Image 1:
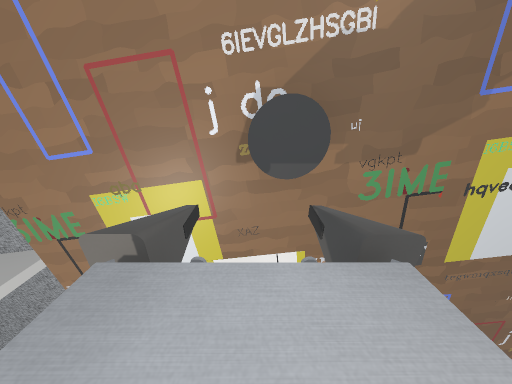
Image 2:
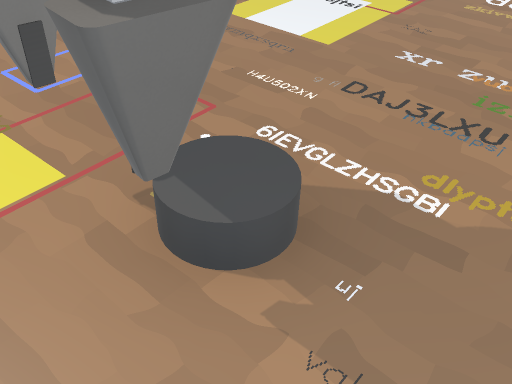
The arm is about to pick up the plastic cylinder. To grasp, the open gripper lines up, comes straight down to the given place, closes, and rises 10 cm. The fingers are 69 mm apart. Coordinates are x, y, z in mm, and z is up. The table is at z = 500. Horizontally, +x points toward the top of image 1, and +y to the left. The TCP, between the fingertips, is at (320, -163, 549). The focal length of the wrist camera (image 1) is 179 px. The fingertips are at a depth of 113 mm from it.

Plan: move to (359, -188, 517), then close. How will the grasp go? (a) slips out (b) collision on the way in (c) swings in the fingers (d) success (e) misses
d
